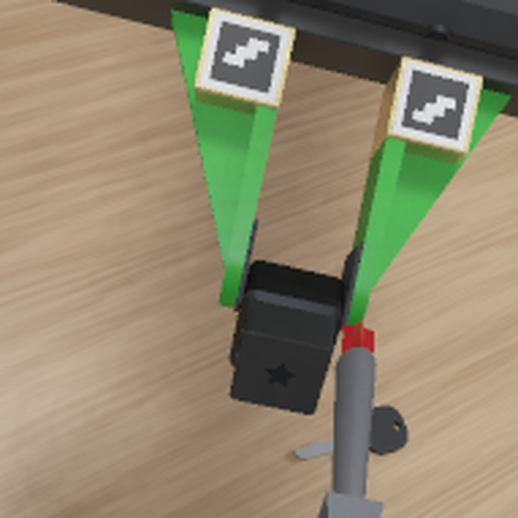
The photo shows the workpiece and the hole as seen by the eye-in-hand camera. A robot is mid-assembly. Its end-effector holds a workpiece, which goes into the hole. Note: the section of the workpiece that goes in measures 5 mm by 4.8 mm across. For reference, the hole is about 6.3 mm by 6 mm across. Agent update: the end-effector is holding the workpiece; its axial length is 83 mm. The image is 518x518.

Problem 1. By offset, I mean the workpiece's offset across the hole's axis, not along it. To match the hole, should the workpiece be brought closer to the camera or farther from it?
Farther

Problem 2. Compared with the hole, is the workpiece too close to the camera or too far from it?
Too close

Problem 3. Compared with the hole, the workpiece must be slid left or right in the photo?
Left

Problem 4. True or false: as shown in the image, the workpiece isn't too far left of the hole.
True
